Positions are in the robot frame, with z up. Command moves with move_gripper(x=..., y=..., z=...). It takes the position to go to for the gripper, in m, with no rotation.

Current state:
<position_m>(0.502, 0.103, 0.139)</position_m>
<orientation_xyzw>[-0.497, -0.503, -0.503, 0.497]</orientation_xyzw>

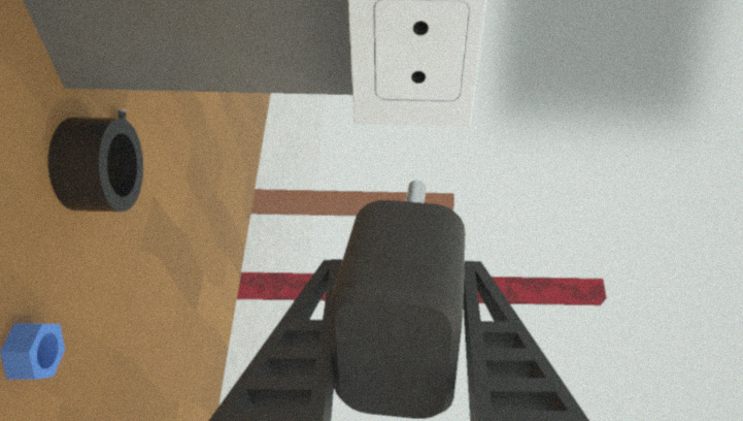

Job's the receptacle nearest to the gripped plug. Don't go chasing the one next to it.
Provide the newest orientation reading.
[-0.497, -0.503, -0.503, 0.497]
